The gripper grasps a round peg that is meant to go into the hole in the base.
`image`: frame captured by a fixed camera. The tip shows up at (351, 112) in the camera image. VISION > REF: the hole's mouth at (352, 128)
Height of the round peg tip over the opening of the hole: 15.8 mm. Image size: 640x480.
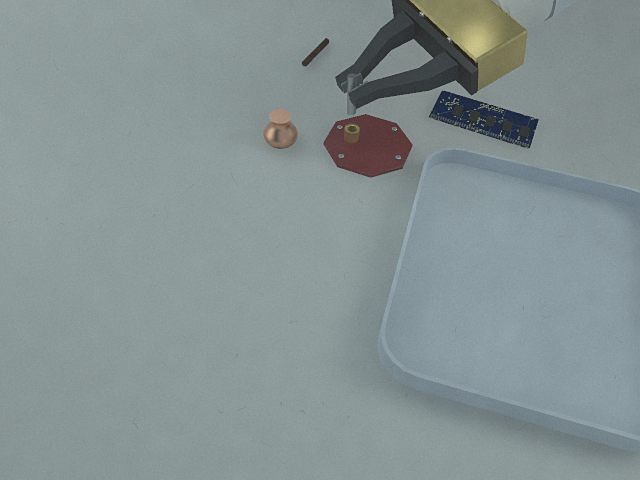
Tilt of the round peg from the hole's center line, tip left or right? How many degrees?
right, 5°
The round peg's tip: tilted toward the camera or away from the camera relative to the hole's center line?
toward
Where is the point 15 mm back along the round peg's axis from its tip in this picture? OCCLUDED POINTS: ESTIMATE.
(351, 94)
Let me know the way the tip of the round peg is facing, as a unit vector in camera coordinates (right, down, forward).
[0.01, 0.73, 0.68]
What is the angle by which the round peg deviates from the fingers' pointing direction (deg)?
72°
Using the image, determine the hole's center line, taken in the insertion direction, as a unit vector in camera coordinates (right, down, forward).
[-0.06, 0.61, 0.79]
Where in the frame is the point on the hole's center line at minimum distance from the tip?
(354, 112)
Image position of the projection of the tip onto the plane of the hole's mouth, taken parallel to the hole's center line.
(349, 129)
